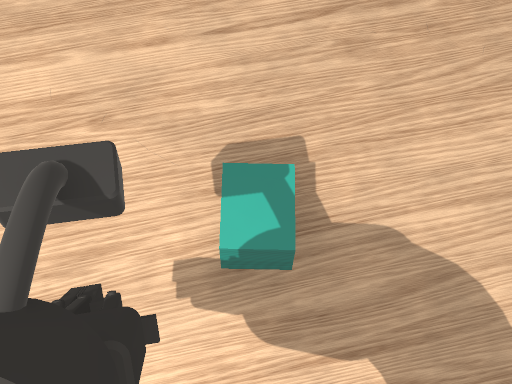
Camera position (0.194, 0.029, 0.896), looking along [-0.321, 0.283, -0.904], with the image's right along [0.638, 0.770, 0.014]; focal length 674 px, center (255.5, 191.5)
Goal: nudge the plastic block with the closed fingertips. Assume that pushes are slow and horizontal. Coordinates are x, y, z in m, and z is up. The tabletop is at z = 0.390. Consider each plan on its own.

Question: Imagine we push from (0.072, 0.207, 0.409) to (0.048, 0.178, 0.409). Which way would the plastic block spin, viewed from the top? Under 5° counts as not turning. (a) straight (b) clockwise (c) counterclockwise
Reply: a

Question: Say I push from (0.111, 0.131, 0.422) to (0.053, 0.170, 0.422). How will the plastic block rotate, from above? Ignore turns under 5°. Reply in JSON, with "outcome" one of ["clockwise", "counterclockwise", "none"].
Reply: {"outcome": "counterclockwise"}
